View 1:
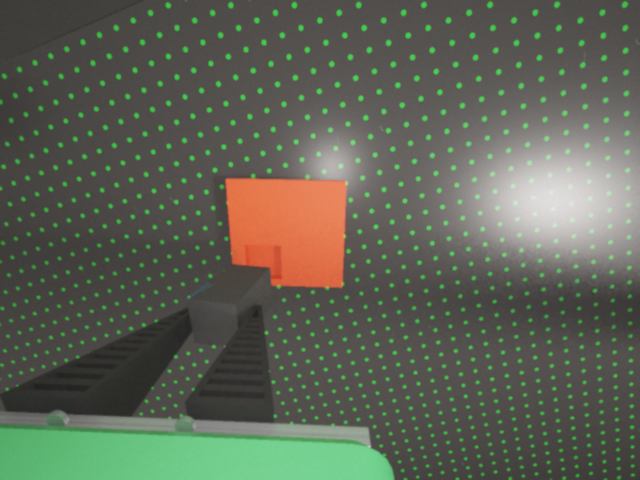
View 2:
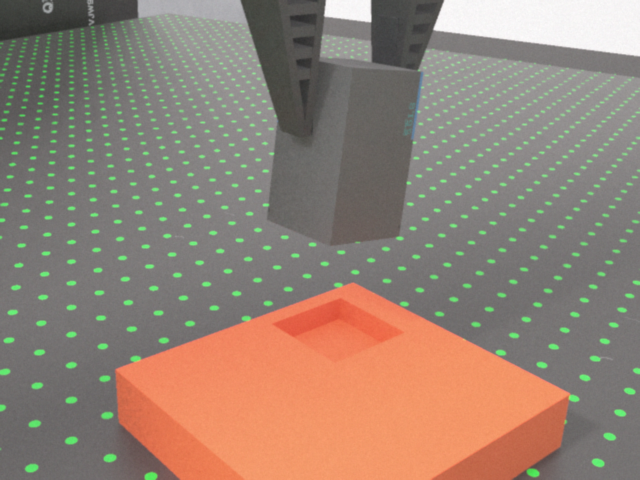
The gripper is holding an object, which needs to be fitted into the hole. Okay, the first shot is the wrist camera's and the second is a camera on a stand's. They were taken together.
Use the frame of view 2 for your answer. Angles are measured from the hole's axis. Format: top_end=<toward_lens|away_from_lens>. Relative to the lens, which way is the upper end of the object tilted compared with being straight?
top_end=away_from_lens
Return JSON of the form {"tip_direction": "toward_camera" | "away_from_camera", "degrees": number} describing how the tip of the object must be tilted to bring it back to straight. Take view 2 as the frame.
{"tip_direction": "away_from_camera", "degrees": 8}
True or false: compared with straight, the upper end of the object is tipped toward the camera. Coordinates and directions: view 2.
False
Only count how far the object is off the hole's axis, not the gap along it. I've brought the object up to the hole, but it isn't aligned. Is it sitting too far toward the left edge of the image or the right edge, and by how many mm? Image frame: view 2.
The left edge, 2.8 mm
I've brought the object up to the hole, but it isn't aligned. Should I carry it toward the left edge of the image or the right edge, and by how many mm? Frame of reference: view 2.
The right edge, 2.8 mm
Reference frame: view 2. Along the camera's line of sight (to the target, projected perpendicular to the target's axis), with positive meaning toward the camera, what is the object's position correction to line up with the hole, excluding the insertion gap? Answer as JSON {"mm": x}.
{"mm": 2.7}
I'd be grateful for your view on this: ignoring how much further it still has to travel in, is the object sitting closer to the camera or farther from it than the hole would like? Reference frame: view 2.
farther
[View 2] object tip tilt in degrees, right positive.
-4
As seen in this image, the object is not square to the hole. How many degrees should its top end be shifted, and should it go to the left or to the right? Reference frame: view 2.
4 degrees, to the left
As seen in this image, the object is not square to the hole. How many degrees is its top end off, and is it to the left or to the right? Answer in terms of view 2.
4 degrees, to the right
